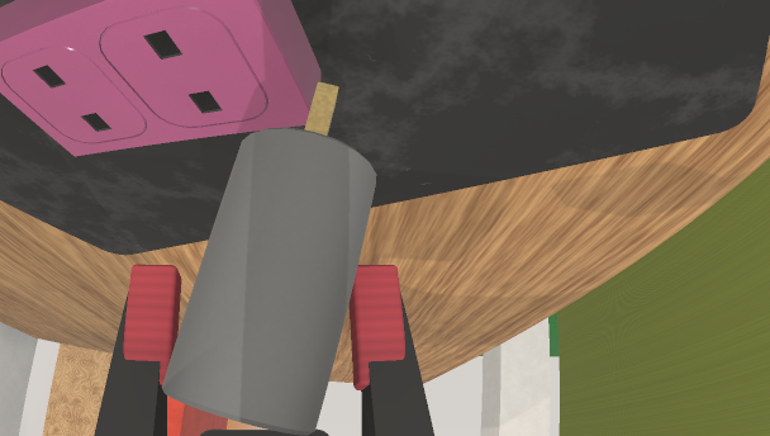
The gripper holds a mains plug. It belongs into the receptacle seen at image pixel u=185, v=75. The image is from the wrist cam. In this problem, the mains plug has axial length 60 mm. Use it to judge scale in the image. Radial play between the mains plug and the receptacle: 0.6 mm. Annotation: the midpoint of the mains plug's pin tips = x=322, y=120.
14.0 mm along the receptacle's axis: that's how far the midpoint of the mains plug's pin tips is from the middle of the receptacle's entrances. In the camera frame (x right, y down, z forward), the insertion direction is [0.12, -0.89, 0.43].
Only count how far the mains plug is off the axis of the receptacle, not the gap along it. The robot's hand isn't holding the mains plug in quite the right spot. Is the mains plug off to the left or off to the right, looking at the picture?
It's off to the right.
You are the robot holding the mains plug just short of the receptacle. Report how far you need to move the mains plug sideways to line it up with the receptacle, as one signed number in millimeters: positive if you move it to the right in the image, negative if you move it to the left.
-32.2 mm
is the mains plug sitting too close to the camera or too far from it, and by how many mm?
too close to the camera, 10.2 mm
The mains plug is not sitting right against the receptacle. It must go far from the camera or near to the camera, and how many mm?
Far from the camera, by 10.2 mm.
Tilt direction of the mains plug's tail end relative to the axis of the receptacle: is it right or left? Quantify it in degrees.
8° left
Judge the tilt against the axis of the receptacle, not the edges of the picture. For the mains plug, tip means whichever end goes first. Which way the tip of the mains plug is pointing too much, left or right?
It points too much to the right.
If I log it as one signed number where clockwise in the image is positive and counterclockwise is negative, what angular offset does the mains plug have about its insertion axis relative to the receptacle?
21°
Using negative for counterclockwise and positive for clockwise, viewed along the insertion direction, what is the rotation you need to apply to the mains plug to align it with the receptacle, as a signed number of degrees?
-21°
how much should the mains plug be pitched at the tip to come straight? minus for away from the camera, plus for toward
-7°
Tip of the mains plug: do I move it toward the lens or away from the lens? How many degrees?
Away from the lens, 7°
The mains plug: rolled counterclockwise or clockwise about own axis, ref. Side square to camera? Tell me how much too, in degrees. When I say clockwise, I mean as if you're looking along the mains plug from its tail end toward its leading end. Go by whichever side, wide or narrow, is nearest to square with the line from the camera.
3° counterclockwise
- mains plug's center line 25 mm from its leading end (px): x=292, y=230
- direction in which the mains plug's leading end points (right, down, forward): [0.27, -0.90, 0.33]
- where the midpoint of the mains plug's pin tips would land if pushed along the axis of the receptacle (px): x=326, y=71
